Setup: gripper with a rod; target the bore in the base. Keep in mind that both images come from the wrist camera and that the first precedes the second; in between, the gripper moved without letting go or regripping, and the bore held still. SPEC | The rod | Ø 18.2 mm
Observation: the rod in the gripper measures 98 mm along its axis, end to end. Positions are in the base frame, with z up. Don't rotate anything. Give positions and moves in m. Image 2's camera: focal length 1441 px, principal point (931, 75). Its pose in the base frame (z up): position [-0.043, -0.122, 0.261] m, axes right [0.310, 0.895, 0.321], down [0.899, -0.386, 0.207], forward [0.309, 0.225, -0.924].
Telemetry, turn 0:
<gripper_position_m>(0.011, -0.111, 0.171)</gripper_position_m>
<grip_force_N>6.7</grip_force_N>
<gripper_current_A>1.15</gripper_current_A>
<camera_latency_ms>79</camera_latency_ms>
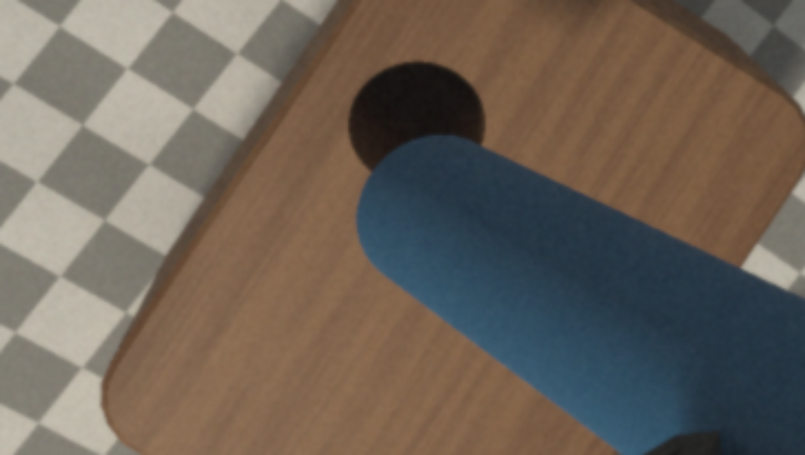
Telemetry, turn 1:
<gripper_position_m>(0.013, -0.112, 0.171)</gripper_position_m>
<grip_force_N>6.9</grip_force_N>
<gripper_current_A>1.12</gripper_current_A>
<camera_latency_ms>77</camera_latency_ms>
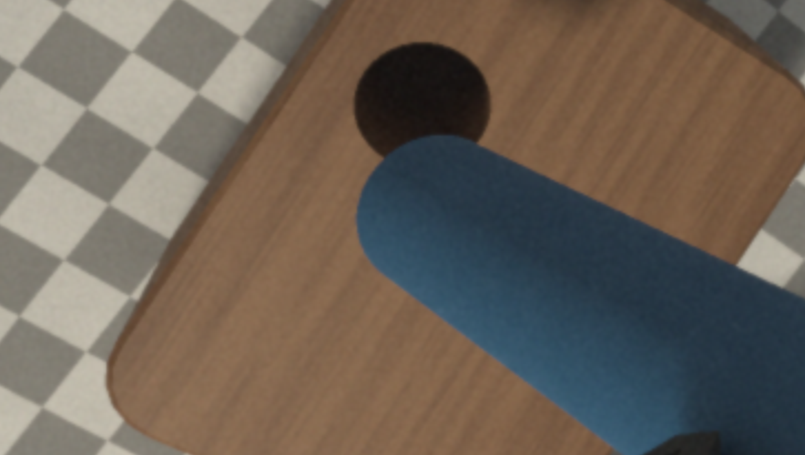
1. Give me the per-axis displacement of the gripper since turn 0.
(0.002, -0.001, 0.000)

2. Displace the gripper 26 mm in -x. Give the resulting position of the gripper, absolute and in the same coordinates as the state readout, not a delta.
(-0.013, -0.112, 0.171)
